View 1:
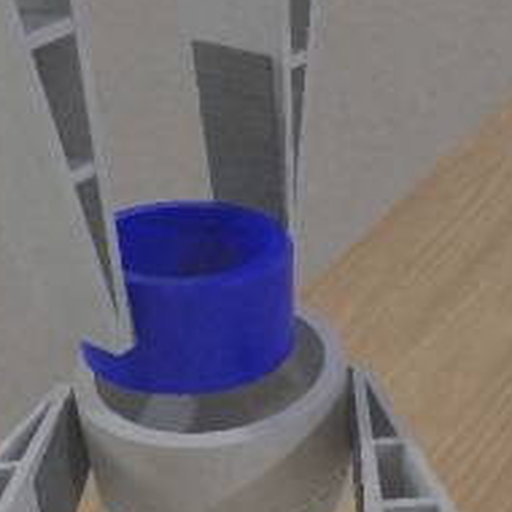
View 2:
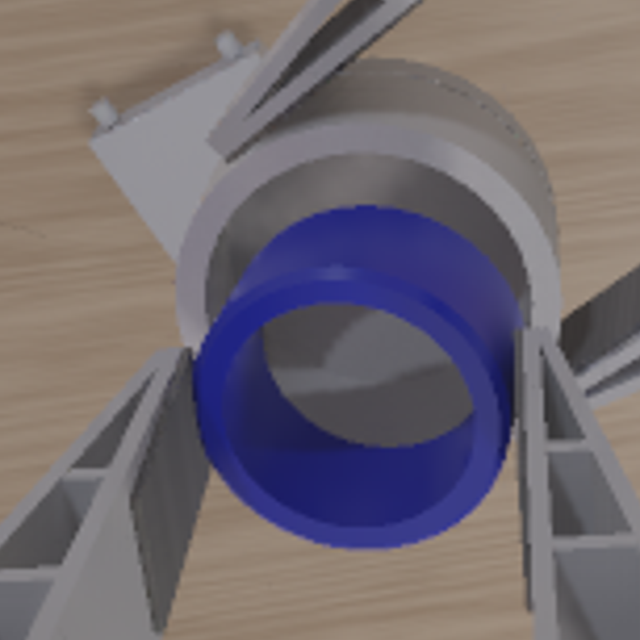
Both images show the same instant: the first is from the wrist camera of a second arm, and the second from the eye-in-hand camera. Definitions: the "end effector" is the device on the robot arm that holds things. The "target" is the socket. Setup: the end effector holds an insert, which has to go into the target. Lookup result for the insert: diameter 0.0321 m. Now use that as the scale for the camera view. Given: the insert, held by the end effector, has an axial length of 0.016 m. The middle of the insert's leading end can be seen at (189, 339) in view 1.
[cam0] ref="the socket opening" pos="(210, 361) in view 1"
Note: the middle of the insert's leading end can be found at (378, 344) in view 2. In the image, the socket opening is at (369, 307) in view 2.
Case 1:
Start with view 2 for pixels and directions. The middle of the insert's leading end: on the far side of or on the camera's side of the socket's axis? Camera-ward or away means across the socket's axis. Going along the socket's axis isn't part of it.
far side
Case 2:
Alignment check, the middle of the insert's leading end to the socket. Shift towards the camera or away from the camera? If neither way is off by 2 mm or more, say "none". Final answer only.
towards
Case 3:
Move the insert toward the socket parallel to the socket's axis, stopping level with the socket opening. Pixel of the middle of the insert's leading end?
(380, 330)
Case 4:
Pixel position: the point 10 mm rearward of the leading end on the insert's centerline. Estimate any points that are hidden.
(360, 388)
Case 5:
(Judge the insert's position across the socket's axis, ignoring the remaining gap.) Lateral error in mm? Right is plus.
2 mm
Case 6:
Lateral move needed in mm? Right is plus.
-2 mm
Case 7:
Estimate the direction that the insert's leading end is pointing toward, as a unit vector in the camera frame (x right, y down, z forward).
[0.09, -0.45, 0.89]
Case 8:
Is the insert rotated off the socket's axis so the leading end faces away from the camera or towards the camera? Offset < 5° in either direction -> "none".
none
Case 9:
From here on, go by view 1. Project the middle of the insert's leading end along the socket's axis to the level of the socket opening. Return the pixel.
(191, 358)
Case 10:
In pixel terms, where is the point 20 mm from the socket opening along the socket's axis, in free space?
(193, 246)
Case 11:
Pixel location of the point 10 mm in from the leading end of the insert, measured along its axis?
(185, 280)
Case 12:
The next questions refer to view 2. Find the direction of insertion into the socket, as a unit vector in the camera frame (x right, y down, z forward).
[-0.02, -0.45, 0.89]
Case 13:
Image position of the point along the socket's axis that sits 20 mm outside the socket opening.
(353, 394)
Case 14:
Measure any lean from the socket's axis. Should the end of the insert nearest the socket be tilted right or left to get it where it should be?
left
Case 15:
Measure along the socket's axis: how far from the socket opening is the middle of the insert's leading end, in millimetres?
3 mm
